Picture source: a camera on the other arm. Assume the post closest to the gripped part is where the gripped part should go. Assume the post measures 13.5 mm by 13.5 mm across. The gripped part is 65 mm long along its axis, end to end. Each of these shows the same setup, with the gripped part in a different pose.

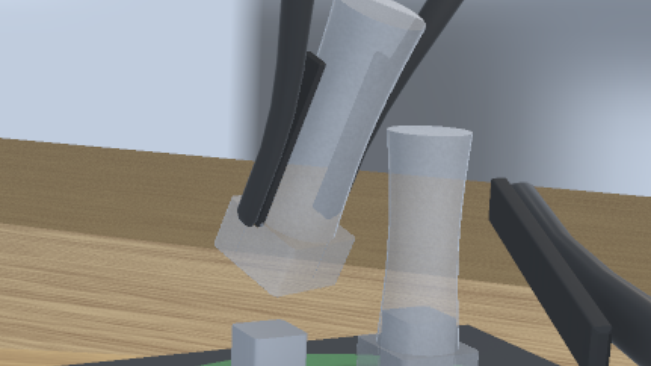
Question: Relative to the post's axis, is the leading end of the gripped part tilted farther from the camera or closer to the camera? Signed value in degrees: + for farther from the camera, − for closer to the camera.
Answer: 15
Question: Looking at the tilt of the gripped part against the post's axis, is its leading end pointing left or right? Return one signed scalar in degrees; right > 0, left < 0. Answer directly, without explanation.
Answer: -18
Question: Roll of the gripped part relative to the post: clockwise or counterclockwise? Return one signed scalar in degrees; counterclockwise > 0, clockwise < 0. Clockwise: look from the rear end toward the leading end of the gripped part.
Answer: 21
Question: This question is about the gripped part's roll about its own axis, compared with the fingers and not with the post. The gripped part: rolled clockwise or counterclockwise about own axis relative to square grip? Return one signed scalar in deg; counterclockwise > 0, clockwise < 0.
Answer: 4
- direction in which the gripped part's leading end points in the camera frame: [-0.32, 0.85, 0.42]
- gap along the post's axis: 14.6 mm

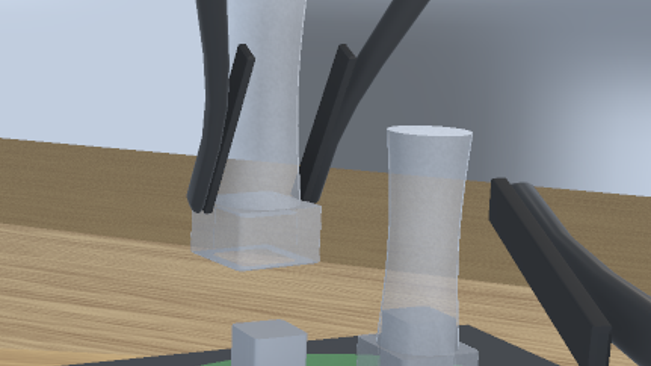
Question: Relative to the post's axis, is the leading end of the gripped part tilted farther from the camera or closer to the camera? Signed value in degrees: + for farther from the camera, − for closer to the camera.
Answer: 0
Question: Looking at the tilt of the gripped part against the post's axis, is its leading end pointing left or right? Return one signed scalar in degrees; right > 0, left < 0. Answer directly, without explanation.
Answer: 0
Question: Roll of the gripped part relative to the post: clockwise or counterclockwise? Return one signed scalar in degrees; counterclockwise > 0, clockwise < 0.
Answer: 7
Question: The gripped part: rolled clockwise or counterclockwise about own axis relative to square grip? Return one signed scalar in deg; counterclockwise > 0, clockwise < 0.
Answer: 7
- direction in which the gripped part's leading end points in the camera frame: [-0.03, 0.99, 0.16]
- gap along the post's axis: 17.2 mm

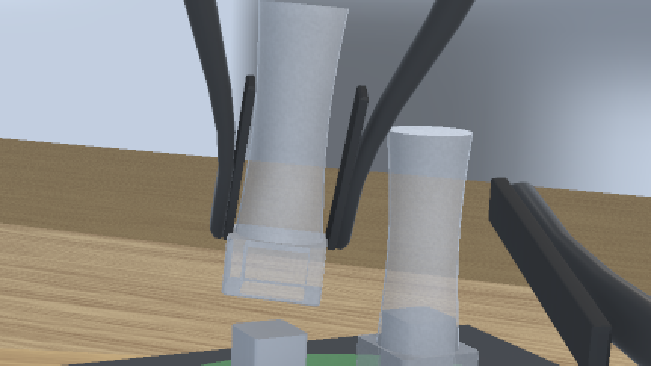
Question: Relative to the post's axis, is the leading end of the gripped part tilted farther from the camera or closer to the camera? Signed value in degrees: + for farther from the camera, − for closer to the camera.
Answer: -2
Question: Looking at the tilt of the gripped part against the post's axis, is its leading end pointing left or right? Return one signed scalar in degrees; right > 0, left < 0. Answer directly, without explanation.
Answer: -4
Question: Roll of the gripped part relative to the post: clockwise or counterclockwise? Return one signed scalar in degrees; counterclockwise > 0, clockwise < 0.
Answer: -31
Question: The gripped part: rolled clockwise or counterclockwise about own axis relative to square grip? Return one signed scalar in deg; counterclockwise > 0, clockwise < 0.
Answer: -10
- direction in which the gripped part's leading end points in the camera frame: [-0.10, 0.99, 0.13]
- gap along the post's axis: 9.4 mm

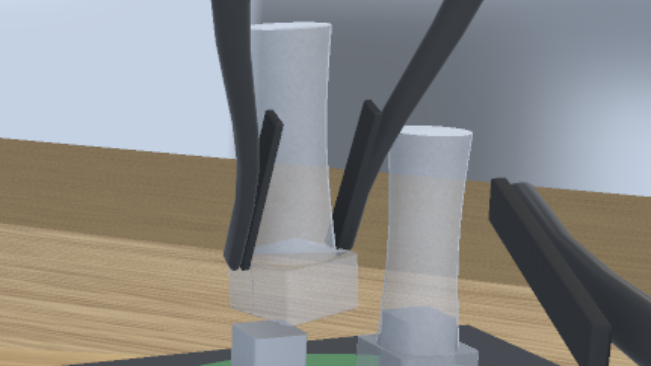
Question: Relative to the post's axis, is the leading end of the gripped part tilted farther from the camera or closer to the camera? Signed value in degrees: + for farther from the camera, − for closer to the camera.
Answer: 2
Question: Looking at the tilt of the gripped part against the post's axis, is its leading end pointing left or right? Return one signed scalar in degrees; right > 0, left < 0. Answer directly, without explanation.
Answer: 4
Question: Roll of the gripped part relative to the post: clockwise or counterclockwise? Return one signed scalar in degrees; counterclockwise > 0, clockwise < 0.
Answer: 14
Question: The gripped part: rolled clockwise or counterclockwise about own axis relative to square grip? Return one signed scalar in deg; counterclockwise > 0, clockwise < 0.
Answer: 14
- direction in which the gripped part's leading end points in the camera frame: [0.04, 0.98, 0.19]
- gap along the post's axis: 4.5 mm

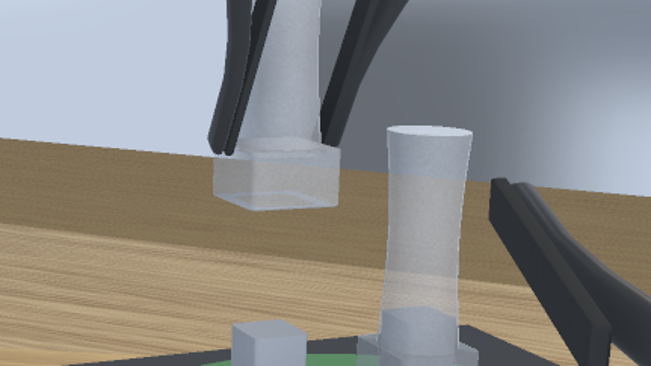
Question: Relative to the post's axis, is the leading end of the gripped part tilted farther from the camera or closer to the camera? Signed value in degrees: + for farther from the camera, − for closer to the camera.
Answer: 0
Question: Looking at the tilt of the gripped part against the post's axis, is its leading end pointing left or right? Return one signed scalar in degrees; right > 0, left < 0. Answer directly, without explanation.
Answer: 0
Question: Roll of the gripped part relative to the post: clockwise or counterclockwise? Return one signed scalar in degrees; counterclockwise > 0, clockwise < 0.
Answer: 0
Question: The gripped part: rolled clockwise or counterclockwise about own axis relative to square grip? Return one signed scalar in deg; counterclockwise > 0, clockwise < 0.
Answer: 0
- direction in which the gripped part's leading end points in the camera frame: [-0.03, 0.99, 0.16]
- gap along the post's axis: 30.0 mm

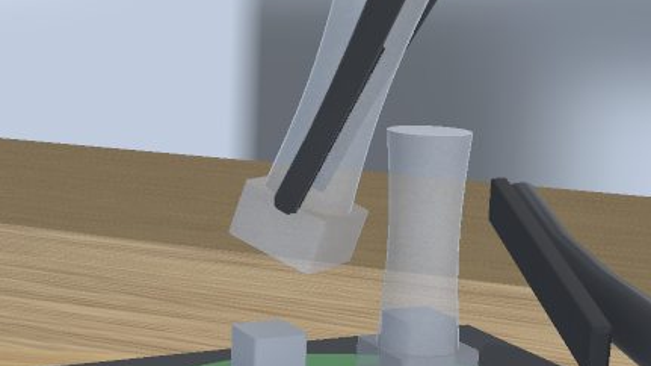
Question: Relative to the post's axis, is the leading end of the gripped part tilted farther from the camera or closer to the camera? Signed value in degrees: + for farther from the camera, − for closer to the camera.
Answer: 7
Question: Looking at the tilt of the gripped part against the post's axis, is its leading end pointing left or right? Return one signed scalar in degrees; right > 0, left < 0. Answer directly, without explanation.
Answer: -17
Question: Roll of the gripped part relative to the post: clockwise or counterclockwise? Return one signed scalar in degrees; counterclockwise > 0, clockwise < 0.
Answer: 33
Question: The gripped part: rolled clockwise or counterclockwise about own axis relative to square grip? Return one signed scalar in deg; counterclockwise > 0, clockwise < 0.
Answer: -13
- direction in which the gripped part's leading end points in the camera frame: [-0.30, 0.91, 0.29]
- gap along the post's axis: 19.8 mm

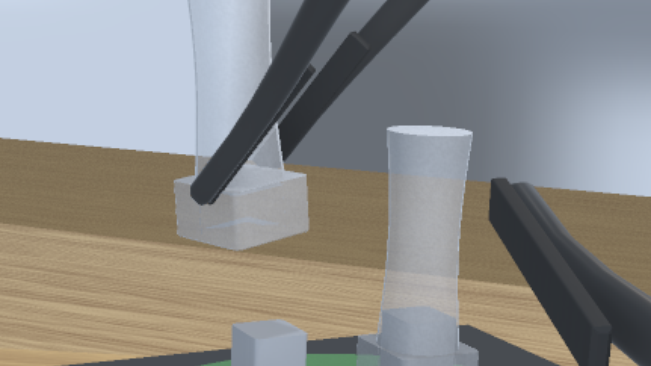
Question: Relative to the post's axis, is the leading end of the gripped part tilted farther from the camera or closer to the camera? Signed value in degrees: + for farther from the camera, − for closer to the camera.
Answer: 3
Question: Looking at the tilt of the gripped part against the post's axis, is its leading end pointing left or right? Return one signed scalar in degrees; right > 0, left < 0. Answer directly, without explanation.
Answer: 5
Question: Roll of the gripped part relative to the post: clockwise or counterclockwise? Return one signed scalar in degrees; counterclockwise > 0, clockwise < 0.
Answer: 15
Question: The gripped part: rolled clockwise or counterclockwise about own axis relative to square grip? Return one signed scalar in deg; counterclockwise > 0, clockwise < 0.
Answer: -17
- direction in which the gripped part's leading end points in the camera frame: [0.07, 0.98, 0.21]
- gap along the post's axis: 22.9 mm

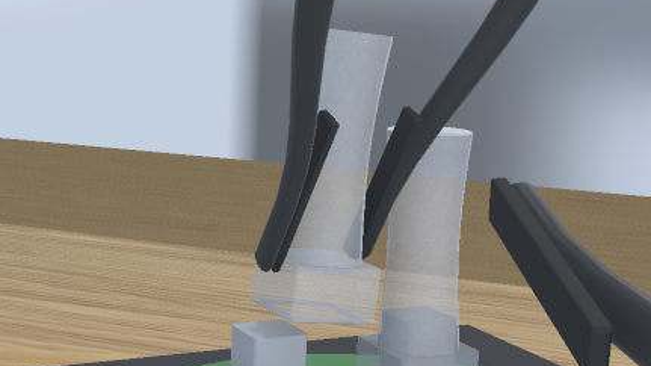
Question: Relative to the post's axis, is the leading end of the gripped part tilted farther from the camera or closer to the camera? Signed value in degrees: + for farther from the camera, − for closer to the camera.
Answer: -3
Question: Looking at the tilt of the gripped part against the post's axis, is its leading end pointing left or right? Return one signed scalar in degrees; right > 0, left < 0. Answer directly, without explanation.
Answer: -5
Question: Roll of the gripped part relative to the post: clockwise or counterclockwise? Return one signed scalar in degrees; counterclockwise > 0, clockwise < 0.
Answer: 0
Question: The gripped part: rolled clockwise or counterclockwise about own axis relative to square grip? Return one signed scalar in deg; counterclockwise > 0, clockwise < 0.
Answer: -9
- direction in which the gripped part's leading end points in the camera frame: [-0.12, 0.99, 0.12]
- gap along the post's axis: 3.7 mm
